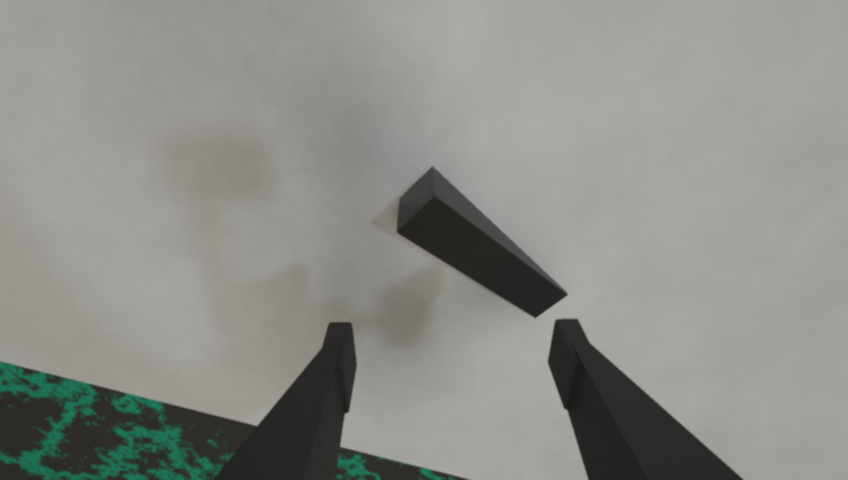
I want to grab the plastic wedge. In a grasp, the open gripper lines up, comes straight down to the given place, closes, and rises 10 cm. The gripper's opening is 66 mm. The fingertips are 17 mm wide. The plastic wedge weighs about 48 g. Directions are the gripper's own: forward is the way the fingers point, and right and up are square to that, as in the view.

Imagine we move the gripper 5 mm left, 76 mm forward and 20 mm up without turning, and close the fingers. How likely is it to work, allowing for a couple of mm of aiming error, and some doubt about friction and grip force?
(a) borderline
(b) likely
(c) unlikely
a

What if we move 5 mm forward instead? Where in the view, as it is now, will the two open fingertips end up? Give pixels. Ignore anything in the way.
(356, 334) and (546, 331)

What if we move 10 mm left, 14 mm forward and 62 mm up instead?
(307, 153) and (531, 150)
